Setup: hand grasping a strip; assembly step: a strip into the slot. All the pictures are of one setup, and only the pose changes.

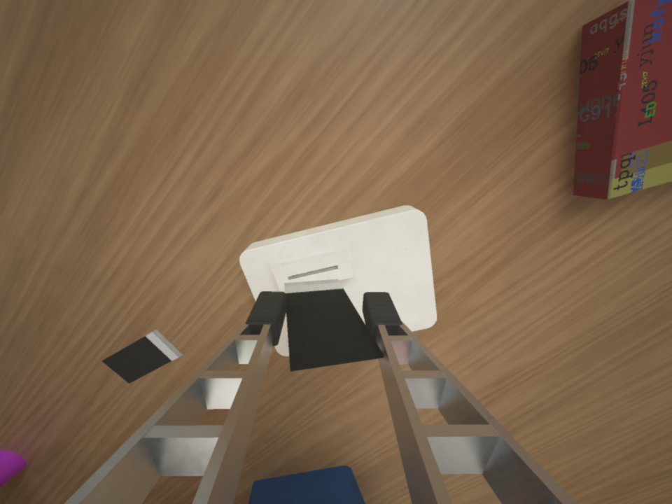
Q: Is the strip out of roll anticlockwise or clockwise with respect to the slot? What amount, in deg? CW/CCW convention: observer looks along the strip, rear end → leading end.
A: 15° clockwise
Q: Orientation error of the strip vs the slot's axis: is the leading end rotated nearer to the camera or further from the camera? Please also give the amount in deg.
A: 5° further
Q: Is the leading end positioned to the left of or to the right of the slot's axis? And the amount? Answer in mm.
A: 0.1 mm right

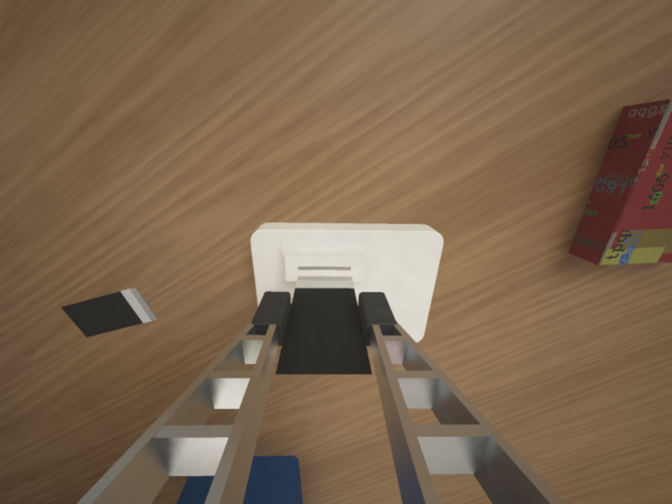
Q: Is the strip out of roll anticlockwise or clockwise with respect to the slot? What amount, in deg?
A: 0°
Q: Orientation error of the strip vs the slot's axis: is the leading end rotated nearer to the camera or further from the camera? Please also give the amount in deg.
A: 0°
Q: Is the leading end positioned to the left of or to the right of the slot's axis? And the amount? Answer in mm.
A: 0.3 mm right

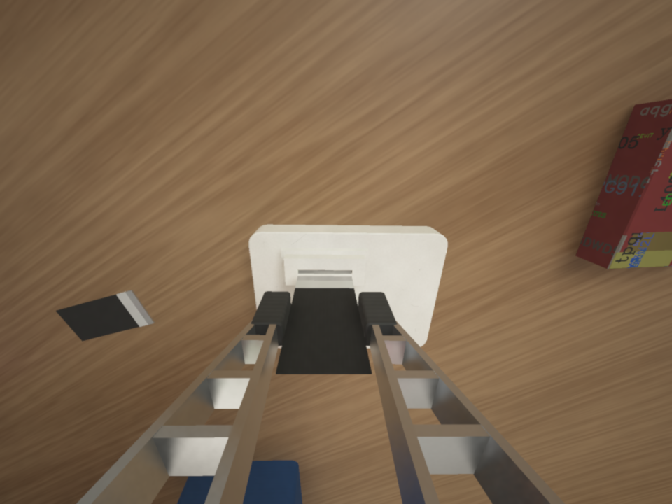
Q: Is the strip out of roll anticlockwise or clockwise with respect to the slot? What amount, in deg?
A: 0°
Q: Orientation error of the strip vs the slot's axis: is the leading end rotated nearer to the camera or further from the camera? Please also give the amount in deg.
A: 0°
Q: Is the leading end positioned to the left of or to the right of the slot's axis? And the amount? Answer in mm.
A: 0.0 mm

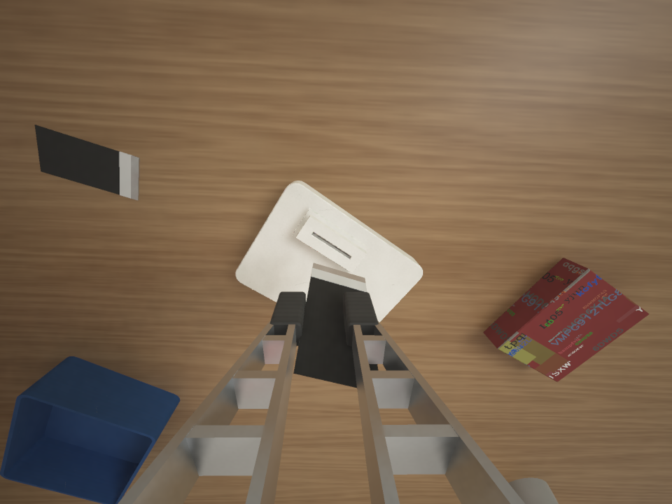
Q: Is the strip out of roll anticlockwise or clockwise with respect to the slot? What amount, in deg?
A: 16° anticlockwise
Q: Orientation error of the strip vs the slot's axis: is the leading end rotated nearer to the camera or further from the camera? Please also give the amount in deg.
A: 8° nearer
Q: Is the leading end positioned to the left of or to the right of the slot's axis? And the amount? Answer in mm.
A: 2.4 mm right

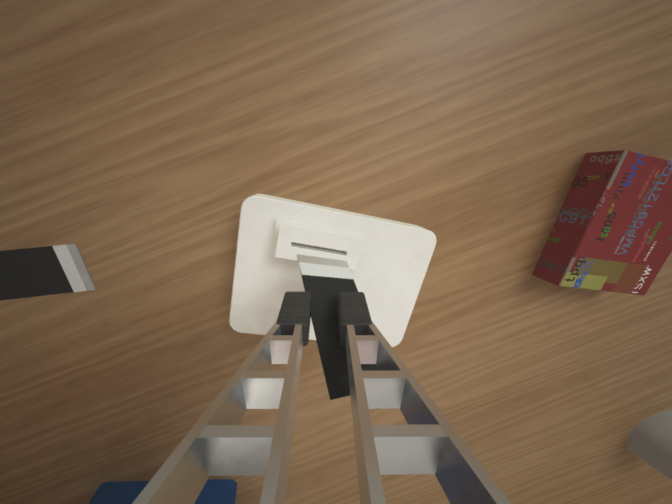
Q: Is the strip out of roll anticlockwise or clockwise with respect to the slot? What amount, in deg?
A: 11° clockwise
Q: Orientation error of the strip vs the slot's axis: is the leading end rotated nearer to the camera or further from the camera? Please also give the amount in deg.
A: 34° nearer
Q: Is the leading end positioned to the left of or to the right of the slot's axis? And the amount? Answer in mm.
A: 0.4 mm right

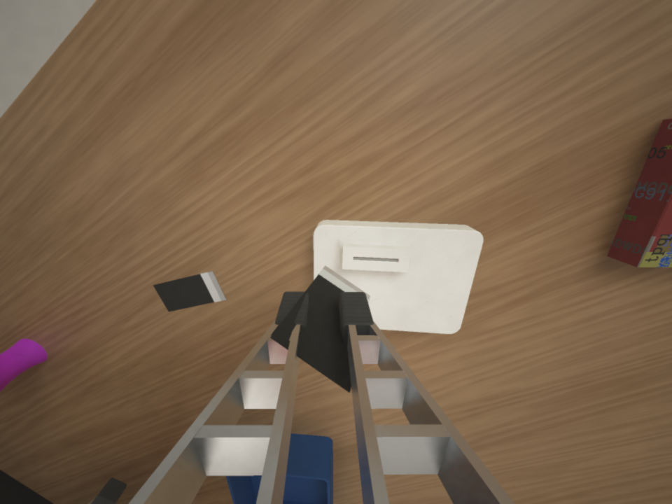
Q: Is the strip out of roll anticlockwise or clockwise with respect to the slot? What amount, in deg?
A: 30° clockwise
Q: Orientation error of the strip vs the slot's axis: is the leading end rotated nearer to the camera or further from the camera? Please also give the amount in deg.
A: 4° further
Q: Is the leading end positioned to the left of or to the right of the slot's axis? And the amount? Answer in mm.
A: 15.3 mm left

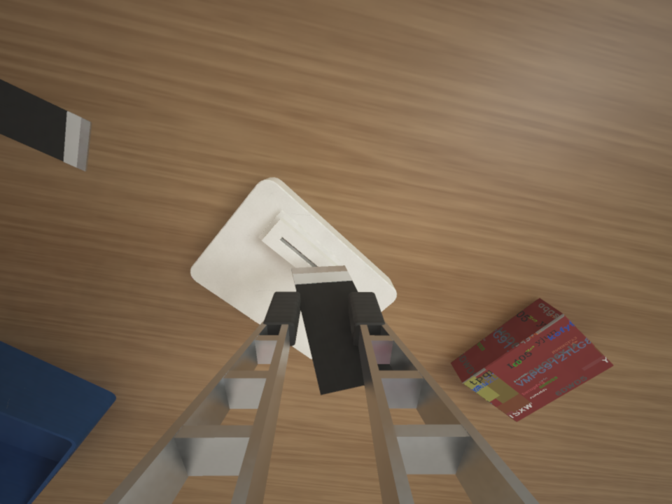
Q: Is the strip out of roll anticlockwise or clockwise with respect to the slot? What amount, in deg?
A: 36° anticlockwise
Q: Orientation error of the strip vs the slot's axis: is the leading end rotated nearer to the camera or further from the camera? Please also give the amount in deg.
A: 12° nearer
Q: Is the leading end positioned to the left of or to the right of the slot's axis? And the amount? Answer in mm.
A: 8.9 mm right

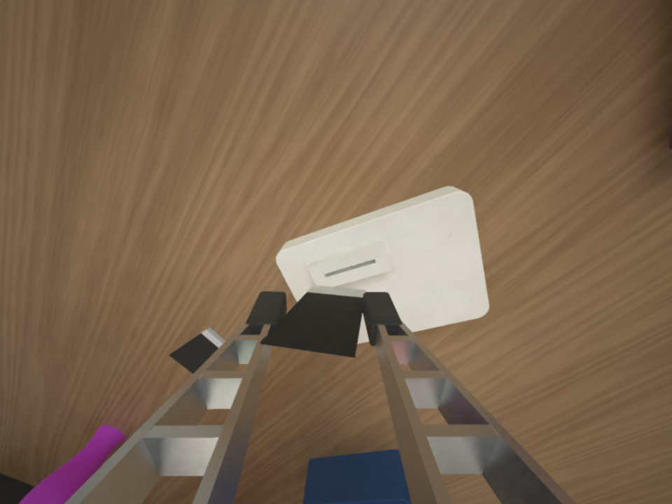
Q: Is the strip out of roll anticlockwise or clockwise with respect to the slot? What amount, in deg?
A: 21° clockwise
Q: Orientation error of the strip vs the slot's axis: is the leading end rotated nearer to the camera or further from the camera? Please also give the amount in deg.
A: 16° further
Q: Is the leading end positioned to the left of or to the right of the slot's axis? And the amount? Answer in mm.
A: 4.1 mm left
